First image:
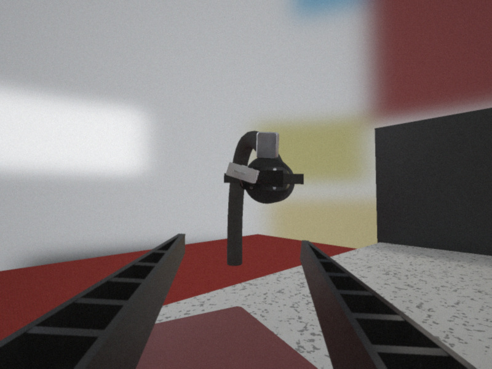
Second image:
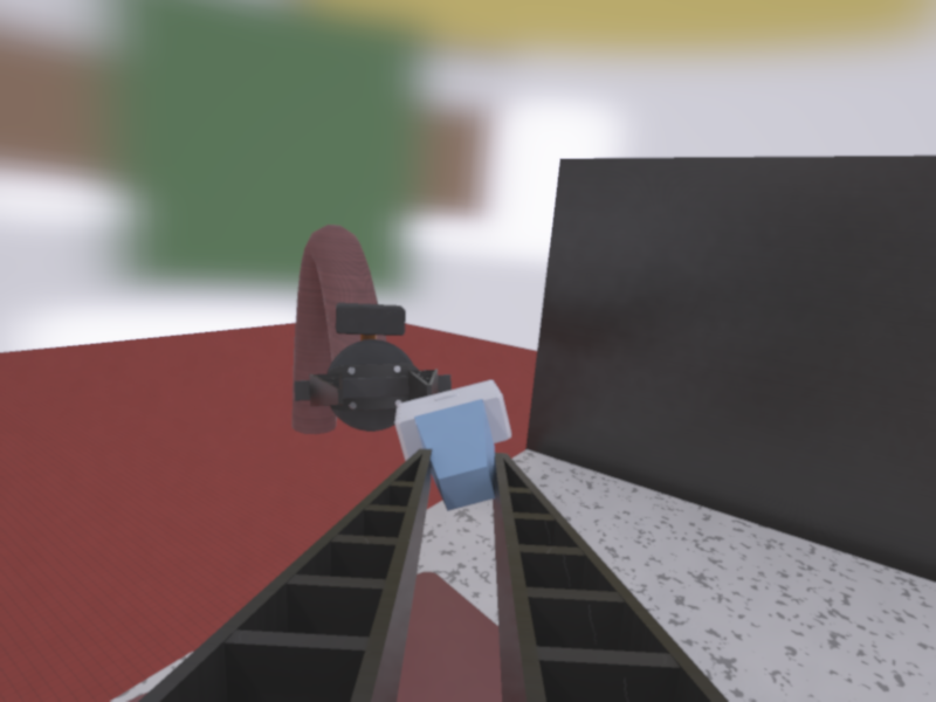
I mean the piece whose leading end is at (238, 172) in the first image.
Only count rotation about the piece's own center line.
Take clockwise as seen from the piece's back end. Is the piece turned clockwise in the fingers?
No
